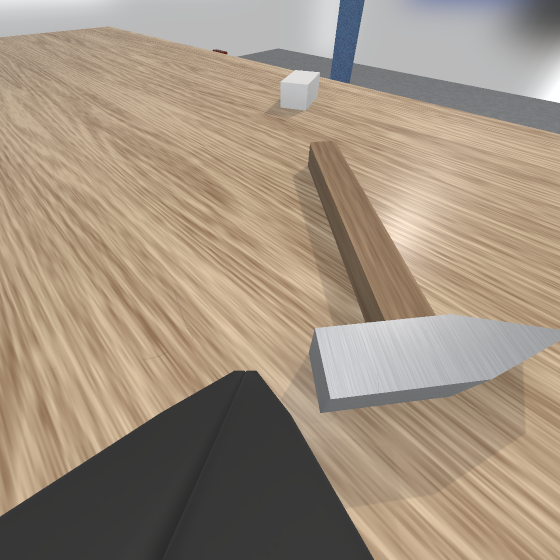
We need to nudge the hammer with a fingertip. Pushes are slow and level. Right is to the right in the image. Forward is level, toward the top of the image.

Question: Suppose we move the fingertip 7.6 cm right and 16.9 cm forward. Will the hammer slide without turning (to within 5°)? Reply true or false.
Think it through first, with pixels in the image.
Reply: The push goes from (245, 379) to (354, 170).
In the image, it goes mostly up.
The center of mass is at (402, 336).
The push's line passes left of the center of mass.
Pushing up, left of the center of mass, turns it clockwise.
Answer: false

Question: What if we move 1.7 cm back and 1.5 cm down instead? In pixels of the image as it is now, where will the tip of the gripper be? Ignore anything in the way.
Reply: (246, 432)

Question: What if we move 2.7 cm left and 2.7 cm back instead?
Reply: (160, 462)

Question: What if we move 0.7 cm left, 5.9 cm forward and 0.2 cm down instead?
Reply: (242, 271)

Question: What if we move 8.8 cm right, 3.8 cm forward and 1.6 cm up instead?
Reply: (441, 281)

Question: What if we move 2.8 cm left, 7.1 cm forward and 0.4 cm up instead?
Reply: (207, 249)
